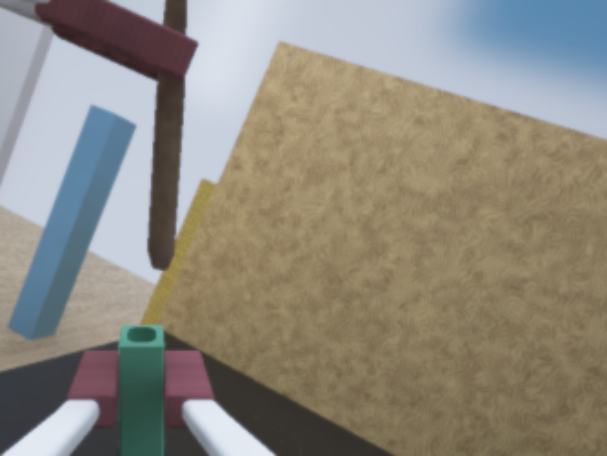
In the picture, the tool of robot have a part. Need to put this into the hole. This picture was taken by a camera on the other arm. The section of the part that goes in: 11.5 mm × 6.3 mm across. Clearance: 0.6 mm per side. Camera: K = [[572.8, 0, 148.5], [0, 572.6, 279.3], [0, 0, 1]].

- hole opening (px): (141, 334)
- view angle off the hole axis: 71°
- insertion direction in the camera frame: [0.00, 0.97, 0.24]

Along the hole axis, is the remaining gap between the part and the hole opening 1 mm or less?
no
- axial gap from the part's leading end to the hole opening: 18 mm
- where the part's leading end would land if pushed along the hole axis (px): (159, 335)

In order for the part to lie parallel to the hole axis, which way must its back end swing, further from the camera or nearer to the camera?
nearer

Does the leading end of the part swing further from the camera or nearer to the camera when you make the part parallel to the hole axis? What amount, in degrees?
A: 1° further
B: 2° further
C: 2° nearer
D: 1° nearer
B

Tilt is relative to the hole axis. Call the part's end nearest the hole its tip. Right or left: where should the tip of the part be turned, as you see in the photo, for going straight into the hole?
right

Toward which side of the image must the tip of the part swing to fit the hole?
Right
